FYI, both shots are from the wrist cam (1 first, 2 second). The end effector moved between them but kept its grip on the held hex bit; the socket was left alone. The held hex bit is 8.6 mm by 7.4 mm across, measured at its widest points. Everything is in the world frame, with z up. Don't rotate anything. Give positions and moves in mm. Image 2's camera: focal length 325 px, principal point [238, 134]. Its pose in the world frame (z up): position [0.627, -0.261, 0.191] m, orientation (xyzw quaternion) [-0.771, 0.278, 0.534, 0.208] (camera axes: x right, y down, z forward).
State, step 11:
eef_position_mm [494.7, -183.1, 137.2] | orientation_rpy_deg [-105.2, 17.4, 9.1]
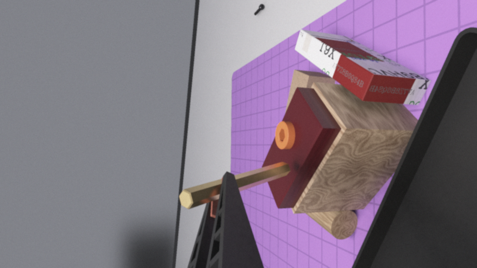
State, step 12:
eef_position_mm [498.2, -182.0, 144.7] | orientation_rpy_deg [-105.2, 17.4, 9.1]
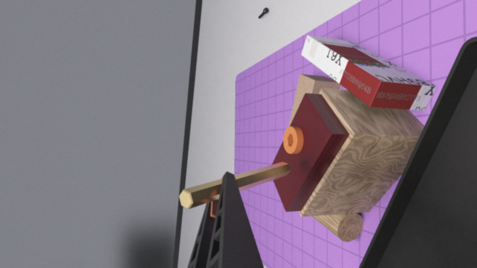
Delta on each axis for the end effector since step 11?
[3.5, 1.1, 7.5]

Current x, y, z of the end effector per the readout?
[498.2, -182.0, 144.7]
